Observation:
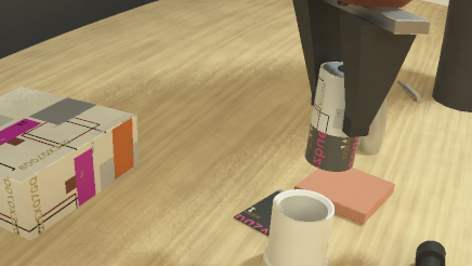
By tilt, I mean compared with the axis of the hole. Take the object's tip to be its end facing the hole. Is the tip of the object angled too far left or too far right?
Too far left
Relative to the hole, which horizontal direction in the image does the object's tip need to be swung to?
Right
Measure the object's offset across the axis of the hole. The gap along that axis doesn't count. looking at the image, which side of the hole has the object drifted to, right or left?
right
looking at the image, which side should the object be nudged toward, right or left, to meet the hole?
left
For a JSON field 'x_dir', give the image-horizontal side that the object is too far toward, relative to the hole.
right
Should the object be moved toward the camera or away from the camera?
toward the camera
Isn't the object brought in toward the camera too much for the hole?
No
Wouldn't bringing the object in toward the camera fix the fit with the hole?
Yes
